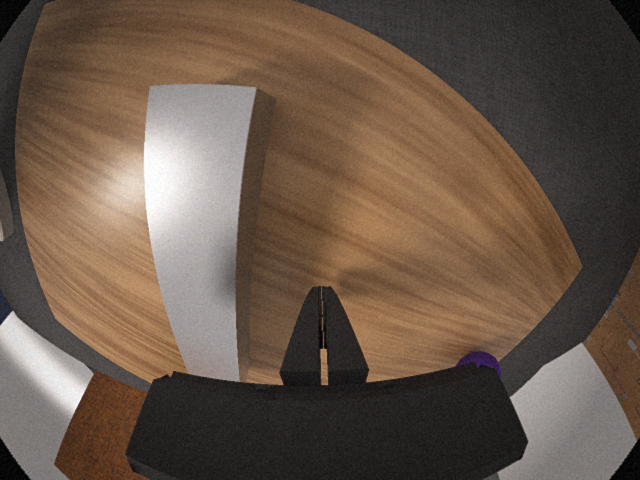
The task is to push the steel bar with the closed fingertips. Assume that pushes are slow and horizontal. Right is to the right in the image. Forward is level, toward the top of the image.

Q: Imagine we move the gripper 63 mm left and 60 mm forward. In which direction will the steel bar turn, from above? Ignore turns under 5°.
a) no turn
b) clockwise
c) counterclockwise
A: c
